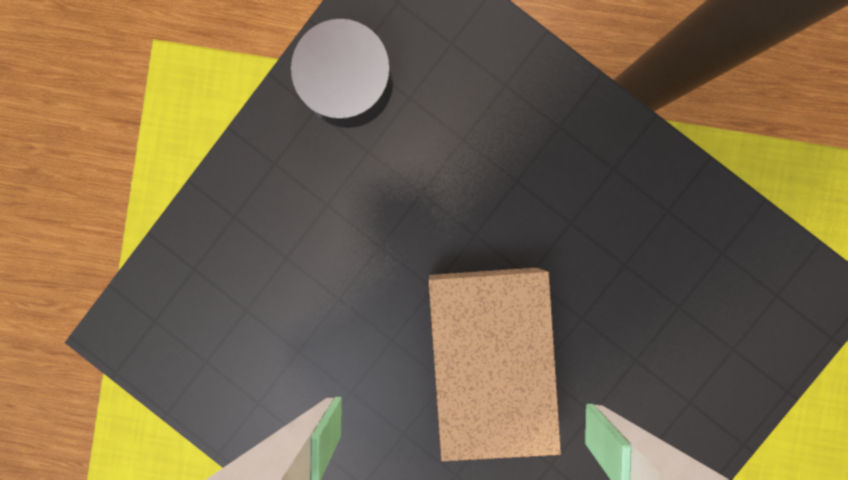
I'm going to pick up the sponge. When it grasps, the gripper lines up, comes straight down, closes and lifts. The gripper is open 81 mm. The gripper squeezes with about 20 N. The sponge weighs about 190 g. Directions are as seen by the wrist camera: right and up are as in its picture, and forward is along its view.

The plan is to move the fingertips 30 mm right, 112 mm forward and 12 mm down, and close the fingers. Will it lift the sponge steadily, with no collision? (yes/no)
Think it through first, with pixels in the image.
Open fingertips: [427, 360] and [565, 363]
Their height above the table: 33 mm
Way in: clear.
Between the pads: nothing. They close 2 mm short of it.
Answer: no

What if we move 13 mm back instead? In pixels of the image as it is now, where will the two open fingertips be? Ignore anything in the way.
[333, 433] and [601, 441]

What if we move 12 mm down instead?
[341, 451] and [585, 458]

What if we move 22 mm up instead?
[341, 349] and [585, 355]

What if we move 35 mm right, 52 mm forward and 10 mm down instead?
[441, 393] and [621, 398]

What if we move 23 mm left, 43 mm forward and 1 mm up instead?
[307, 374] and [495, 379]

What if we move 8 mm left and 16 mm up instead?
[317, 370] and [561, 376]

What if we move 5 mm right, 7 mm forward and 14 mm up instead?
[358, 370] and [591, 376]
